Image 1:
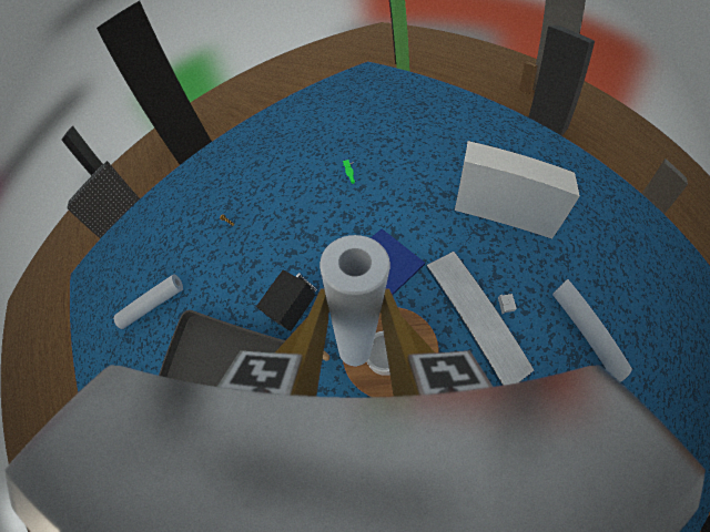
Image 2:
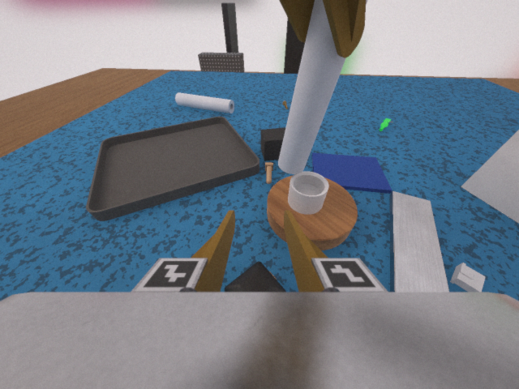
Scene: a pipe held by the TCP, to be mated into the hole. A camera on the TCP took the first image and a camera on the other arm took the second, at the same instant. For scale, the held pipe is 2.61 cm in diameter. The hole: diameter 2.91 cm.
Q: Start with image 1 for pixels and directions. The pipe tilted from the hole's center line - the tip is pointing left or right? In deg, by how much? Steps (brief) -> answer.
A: Tip at (354, 350)
50 mm back along its center line: (354, 332)
If it were straight, that would be at (344, 334)
The difference has a component of 10.8 px right
At about 1.52 px/mm, that's 10.8 / 1.52 = 7.1 mm
Its rear end leans asin(7.1 / 50) = 8° that way, so its tip points left
=> left, 8 degrees
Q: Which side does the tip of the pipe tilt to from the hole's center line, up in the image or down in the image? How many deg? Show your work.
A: Tip at (354, 350)
50 mm back along its center line: (354, 332)
If it were straight, that would be at (344, 334)
The difference has a component of 1.7 px up in the image
At about 1.47 px/mm, that's 1.7 / 1.47 = 1.2 mm
Its rear end leans asin(1.2 / 50) = 1° that way, so its tip points down in the image
=> down, 1 degree
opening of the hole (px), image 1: (384, 351)
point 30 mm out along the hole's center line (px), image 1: (383, 342)
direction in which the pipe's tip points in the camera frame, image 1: [0.00, 0.52, 0.85]
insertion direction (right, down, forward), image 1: [0.14, 0.49, 0.86]
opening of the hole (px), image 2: (309, 183)
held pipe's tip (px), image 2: (291, 164)
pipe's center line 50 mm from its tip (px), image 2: (305, 116)
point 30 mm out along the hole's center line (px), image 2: (315, 155)
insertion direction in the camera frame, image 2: [0.01, 0.71, 0.71]
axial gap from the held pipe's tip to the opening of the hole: 7.9 mm
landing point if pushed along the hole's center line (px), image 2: (290, 171)
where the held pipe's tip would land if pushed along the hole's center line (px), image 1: (356, 352)
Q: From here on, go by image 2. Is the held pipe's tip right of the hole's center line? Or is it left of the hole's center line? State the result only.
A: left
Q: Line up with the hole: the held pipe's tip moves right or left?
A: right
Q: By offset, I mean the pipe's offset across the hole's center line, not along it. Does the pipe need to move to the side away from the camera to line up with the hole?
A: No
